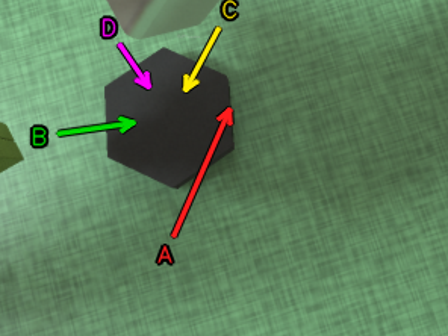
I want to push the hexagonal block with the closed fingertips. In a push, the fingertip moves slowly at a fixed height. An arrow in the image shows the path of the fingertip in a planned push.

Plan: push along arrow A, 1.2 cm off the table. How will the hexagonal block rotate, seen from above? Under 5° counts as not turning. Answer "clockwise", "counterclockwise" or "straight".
counterclockwise
